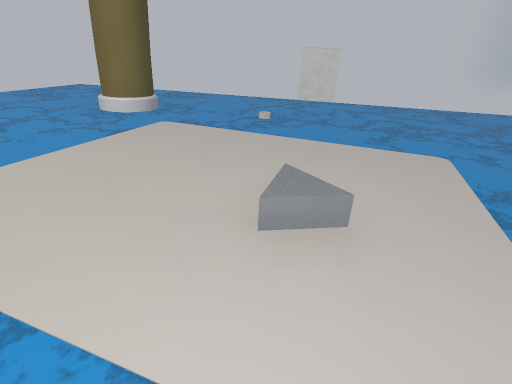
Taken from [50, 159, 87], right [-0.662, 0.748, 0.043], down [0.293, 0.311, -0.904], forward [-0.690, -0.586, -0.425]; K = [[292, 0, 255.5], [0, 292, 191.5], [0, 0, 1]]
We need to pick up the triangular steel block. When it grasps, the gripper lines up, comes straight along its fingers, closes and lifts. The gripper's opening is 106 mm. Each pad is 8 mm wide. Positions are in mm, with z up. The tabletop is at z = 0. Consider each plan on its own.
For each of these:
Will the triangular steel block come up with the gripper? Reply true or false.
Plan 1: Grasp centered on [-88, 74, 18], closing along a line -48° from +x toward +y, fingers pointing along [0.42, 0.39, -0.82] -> false
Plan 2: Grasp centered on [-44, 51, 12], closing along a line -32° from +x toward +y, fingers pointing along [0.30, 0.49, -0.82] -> false
